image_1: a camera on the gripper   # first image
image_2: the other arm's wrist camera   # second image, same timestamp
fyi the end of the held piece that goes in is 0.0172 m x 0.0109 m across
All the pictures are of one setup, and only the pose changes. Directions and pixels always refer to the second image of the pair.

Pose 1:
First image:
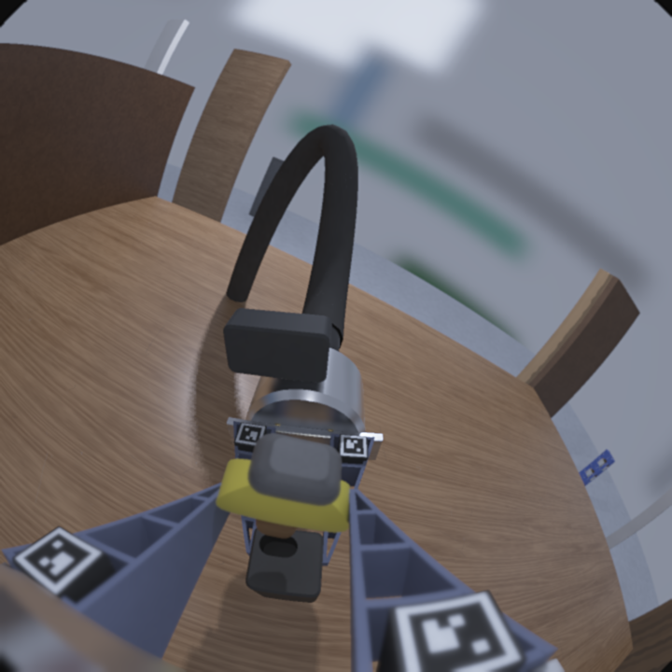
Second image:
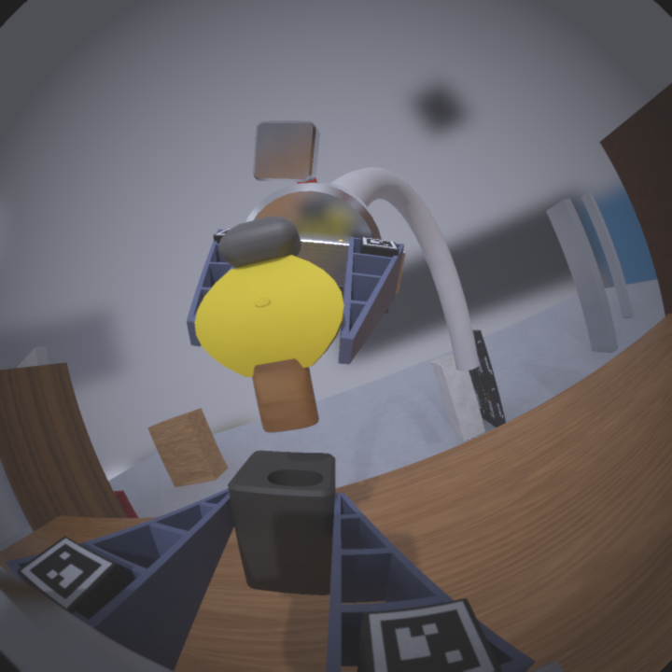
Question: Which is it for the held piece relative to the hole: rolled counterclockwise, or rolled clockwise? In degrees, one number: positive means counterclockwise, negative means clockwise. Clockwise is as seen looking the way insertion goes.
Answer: -1

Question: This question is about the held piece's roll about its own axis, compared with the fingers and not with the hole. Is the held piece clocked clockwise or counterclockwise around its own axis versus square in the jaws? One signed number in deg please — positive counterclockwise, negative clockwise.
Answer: -2

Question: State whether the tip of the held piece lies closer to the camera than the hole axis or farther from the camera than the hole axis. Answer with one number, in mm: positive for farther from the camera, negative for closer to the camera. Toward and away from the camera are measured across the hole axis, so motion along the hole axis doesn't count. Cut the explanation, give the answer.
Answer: -4.2

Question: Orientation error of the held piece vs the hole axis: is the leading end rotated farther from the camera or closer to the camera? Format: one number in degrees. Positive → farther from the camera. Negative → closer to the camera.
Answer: -3

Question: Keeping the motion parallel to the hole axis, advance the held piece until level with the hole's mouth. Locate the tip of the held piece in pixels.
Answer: x=293, y=483

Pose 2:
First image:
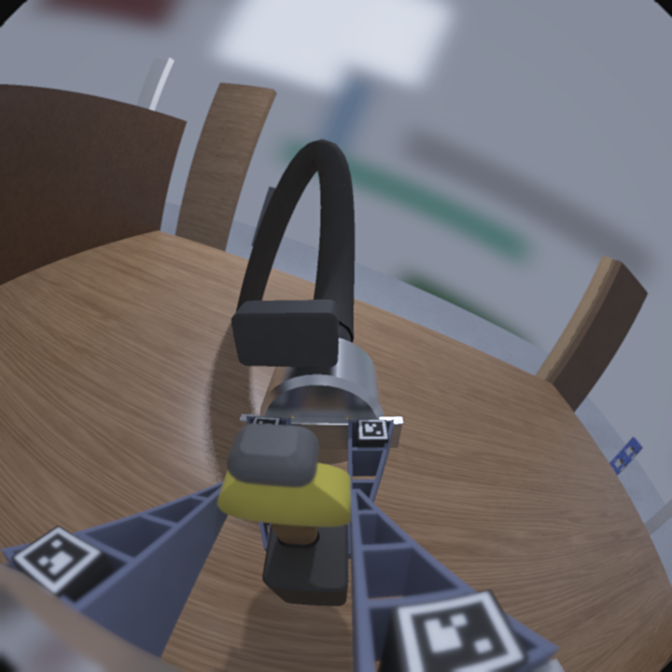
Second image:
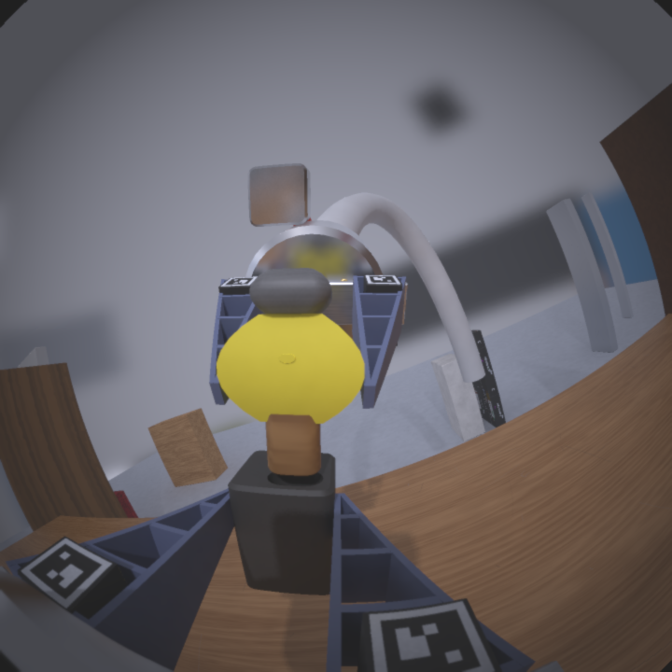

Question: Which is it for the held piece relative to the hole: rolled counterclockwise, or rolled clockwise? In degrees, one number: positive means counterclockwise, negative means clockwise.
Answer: 0

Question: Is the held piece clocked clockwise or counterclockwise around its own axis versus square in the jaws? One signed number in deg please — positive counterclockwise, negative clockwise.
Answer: 0

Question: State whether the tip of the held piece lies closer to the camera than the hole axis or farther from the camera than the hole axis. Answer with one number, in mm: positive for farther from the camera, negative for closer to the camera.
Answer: 0.0

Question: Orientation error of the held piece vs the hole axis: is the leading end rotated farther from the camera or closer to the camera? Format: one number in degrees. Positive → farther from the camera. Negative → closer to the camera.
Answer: 0

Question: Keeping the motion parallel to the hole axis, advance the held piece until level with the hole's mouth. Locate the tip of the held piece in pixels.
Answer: x=295, y=477

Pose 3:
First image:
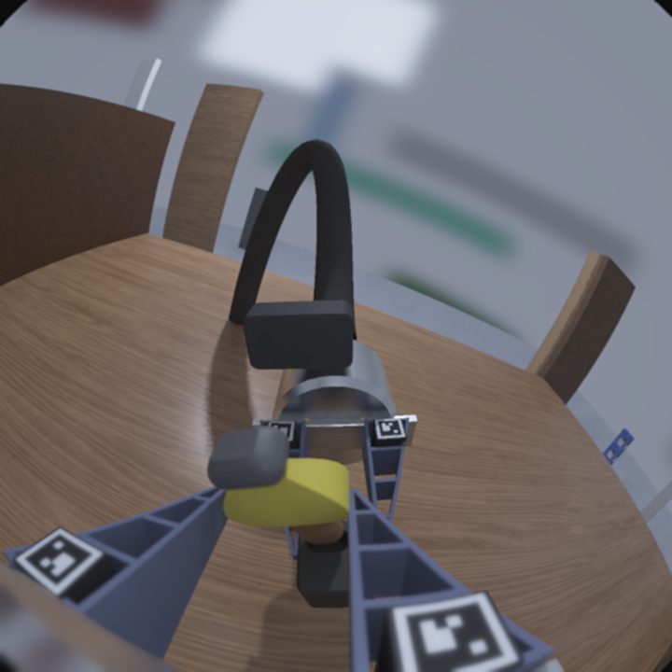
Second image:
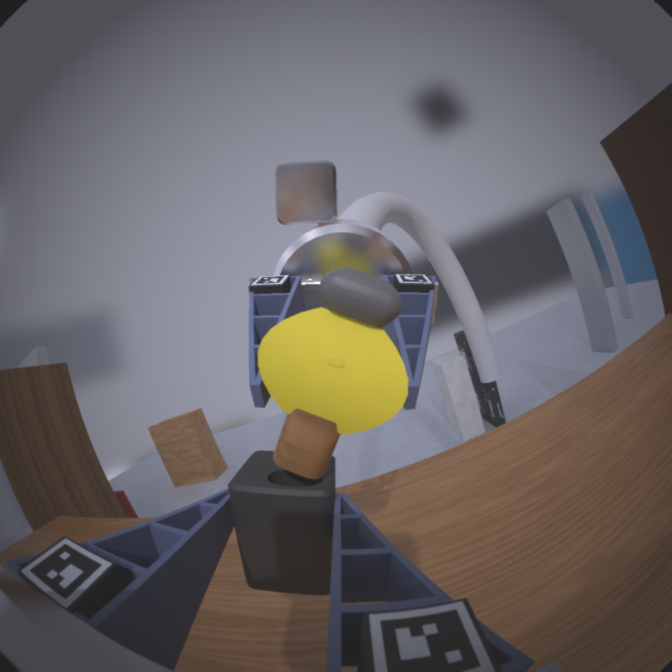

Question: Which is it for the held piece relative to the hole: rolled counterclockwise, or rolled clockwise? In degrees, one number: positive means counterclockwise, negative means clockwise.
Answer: -3

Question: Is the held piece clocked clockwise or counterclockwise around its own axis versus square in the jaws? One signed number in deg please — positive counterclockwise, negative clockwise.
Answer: 0

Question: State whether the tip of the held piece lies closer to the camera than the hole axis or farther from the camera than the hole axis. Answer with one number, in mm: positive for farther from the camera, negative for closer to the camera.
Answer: -2.0

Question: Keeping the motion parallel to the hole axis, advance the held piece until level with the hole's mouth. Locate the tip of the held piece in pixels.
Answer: x=298, y=480

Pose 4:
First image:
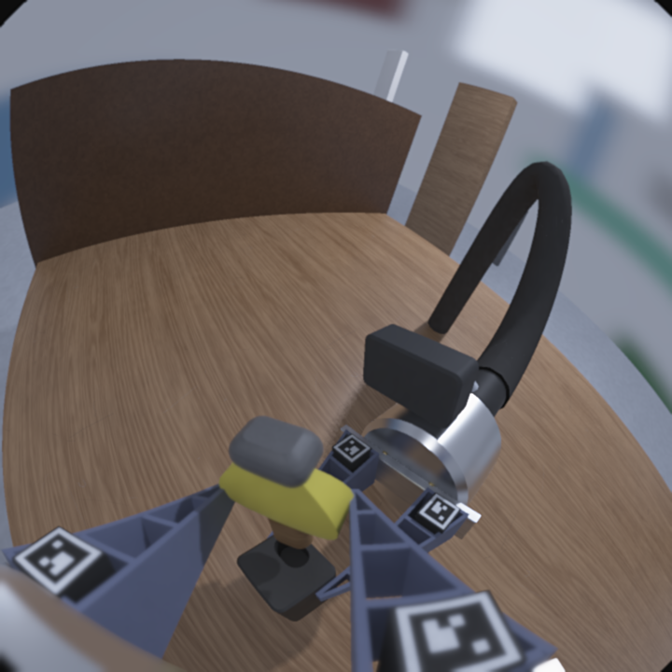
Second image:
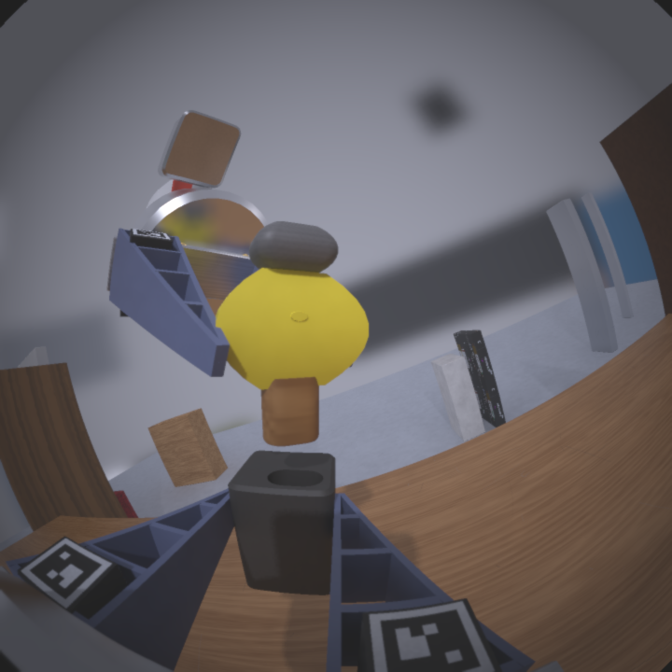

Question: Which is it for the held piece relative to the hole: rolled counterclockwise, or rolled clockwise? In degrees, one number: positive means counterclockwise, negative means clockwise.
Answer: 27

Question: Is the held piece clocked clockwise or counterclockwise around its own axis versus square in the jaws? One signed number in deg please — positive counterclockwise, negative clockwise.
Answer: -19

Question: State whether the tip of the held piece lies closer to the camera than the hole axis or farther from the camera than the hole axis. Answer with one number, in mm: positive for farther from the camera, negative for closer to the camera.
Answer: -3.6

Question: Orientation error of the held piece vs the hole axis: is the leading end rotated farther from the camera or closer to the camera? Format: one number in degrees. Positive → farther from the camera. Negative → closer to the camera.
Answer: 4

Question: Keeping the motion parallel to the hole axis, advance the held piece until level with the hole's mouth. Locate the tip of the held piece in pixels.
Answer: x=293, y=482

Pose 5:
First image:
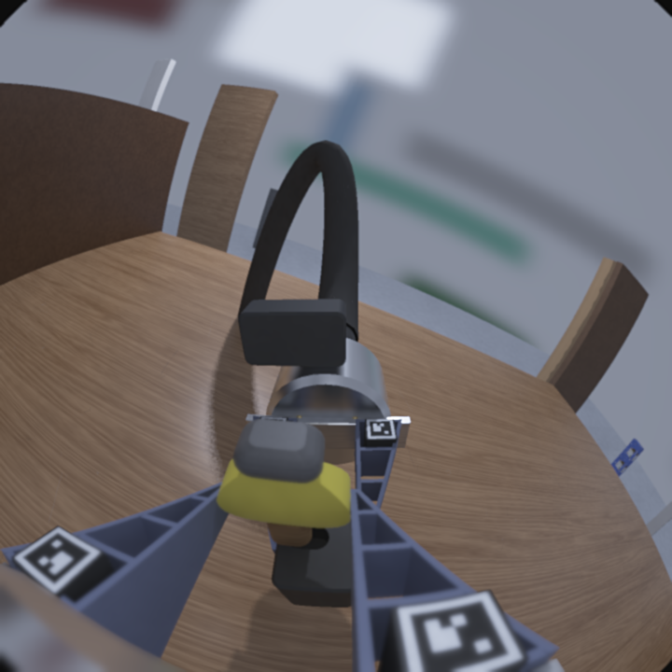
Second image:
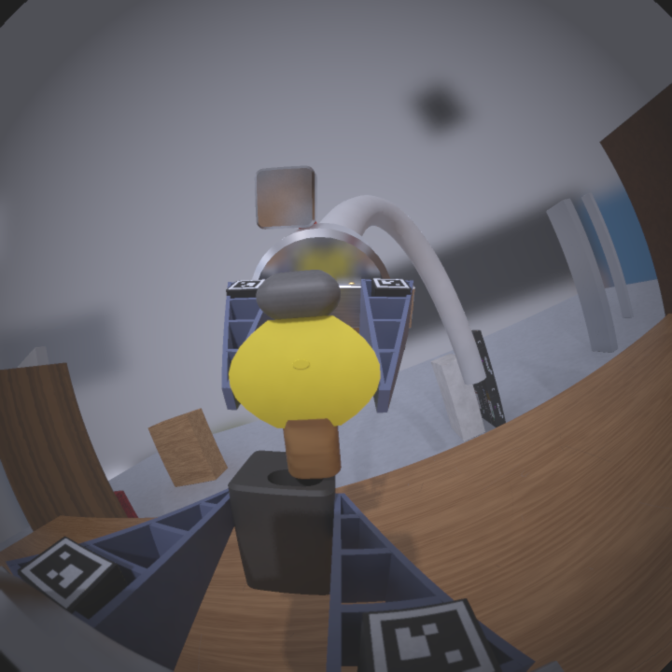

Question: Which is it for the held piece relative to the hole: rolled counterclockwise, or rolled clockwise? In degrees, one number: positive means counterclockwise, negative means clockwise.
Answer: 0

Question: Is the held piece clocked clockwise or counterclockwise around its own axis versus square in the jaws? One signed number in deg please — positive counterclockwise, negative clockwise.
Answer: 0

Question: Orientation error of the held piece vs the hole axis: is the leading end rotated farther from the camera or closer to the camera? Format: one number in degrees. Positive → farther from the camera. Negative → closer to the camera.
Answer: 2

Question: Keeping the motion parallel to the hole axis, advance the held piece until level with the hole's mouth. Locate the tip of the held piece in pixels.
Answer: x=315, y=477

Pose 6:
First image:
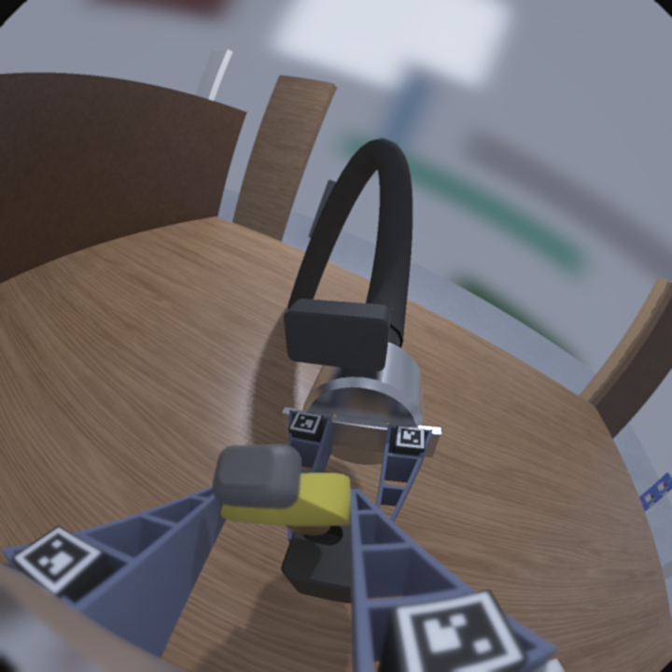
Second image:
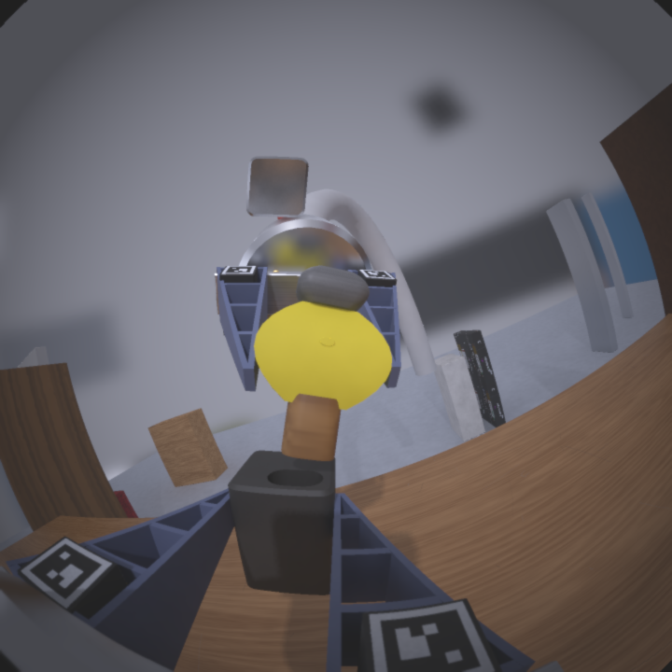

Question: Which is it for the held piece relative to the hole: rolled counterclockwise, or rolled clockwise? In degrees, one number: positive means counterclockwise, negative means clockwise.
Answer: 11

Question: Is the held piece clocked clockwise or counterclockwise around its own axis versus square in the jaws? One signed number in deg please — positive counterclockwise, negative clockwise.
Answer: 1

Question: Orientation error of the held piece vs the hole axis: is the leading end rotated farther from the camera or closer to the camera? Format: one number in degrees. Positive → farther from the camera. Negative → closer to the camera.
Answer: -12

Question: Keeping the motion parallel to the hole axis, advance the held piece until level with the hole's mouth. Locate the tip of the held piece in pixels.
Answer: x=308, y=478
